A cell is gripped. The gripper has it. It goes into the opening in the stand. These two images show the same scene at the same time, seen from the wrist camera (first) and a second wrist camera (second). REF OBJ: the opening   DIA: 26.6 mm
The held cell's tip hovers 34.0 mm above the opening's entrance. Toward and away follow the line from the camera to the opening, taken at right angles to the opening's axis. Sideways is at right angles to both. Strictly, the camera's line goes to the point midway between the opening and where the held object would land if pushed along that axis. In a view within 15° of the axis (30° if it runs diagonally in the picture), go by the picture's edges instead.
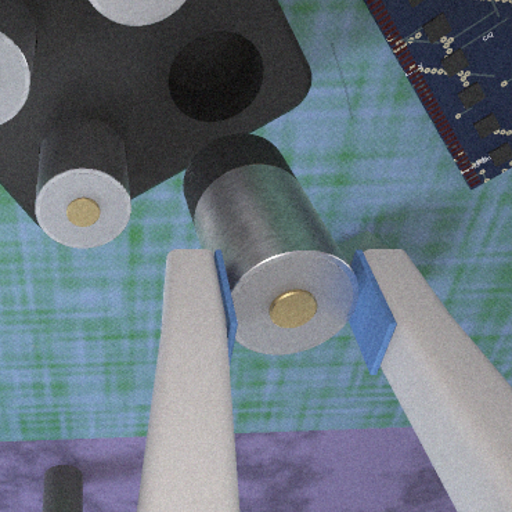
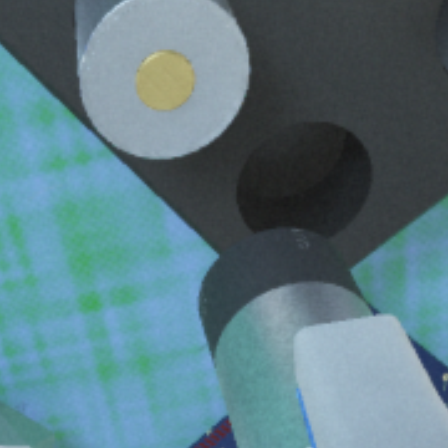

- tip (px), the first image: (234,180)
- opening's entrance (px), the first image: (216,78)
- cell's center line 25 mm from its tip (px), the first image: (259,234)
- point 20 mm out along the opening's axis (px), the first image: (228,110)
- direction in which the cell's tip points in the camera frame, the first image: [-0.06, -0.59, 0.81]
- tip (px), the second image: (272,293)
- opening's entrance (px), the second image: (304,187)
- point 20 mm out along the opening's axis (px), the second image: (326,237)
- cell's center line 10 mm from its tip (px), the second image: (286,327)
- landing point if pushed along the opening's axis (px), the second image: (242,201)
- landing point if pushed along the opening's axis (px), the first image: (213,118)
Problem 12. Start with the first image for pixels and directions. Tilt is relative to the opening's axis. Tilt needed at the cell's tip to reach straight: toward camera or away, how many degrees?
Toward, 1.5°
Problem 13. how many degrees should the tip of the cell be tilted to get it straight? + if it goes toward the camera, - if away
+1.5°
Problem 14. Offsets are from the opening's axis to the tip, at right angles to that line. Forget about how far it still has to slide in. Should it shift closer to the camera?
Yes
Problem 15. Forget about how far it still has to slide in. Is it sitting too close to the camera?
No
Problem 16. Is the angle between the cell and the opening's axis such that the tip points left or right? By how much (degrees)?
3.1° left
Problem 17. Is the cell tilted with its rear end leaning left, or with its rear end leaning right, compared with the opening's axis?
right
